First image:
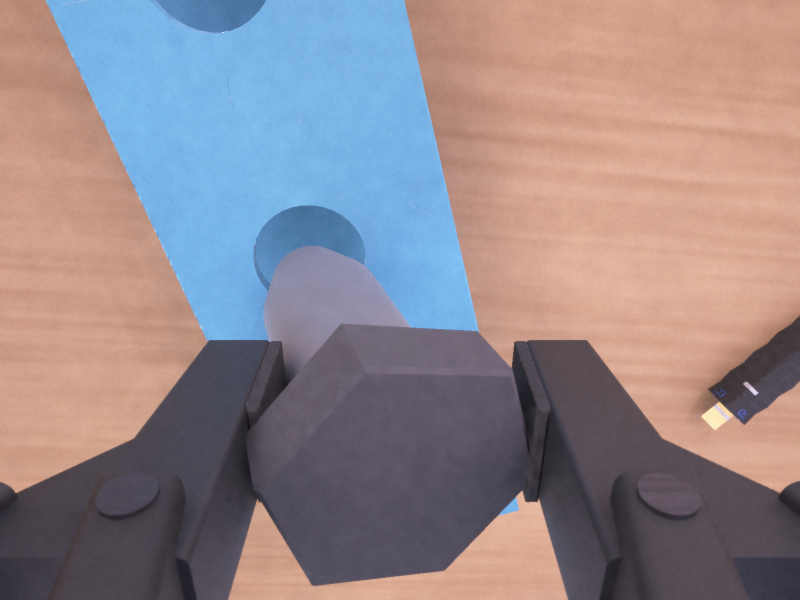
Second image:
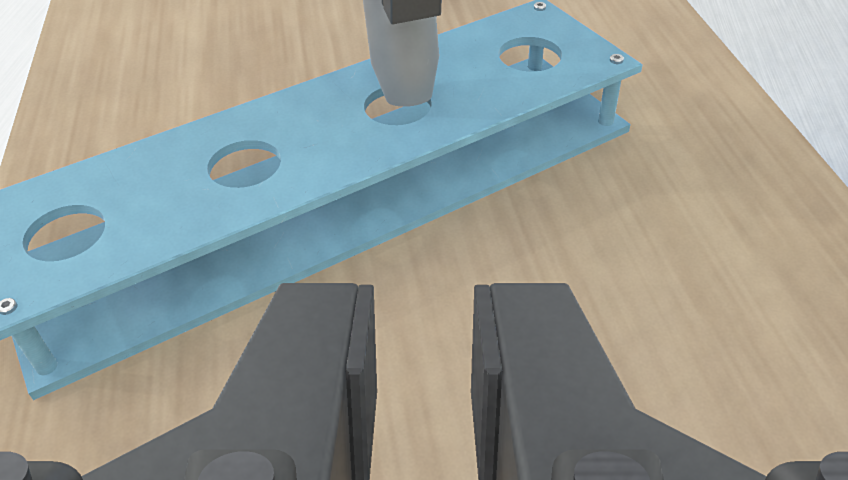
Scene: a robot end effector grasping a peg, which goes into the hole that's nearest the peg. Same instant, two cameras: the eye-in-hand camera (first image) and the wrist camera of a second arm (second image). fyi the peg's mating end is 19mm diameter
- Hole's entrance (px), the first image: (310, 259)
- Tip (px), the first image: (310, 281)
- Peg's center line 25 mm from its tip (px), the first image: (346, 354)
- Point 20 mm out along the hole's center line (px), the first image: (304, 312)
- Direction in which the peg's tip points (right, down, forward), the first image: [-0.32, -0.44, 0.84]
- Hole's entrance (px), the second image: (397, 104)
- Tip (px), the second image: (409, 97)
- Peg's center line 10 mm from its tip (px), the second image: (405, 63)
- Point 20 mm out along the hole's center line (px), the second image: (393, 42)
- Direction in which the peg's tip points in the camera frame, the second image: [0.09, 0.84, 0.54]
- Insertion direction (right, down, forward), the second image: [0.03, 0.70, 0.72]
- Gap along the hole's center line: 1.7 mm
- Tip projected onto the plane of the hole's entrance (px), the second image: (409, 102)
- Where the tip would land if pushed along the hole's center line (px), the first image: (310, 277)
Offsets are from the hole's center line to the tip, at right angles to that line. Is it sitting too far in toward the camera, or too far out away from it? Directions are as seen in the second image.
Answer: Too far out away from it
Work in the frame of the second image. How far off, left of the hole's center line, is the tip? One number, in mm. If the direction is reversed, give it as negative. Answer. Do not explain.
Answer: -3.4
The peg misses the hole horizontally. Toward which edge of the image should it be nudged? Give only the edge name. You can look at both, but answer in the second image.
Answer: left
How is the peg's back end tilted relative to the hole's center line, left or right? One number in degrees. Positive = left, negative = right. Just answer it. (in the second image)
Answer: 3
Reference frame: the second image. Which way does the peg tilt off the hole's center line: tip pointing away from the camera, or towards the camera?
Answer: Towards
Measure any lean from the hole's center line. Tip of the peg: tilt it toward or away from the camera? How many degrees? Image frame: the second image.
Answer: Away, 14°
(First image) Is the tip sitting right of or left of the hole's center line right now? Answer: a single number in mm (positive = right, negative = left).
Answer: 0.4
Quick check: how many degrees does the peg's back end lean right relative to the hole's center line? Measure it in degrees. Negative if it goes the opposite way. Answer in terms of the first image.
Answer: 14
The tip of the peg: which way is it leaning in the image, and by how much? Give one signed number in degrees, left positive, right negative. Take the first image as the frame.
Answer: 14°
